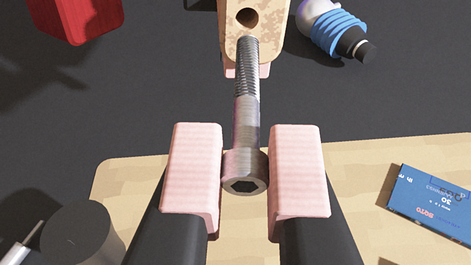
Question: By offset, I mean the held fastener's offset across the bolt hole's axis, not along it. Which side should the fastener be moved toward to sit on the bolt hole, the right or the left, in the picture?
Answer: right

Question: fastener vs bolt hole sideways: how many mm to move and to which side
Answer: 1 mm, right

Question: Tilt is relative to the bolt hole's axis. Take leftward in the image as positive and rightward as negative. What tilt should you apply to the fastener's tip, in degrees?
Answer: 8°

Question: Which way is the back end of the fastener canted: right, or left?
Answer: It's canted left.

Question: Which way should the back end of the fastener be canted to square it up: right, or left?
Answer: It should be canted right.

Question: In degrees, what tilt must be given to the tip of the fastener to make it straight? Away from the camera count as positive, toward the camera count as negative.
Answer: +9°

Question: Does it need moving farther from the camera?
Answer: No.

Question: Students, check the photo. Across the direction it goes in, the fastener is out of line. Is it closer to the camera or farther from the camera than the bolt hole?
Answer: Farther
